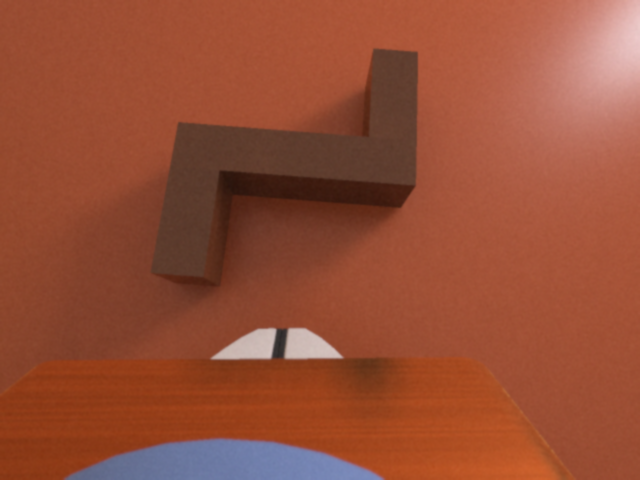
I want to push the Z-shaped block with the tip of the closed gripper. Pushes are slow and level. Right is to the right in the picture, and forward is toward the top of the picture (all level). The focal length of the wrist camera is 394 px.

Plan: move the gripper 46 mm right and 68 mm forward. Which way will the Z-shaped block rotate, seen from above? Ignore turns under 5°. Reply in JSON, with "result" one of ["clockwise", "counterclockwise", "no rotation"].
{"result": "counterclockwise"}

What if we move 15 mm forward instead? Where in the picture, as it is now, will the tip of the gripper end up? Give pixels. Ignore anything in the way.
(283, 292)

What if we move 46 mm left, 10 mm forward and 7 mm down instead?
(157, 308)

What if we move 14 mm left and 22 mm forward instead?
(243, 274)
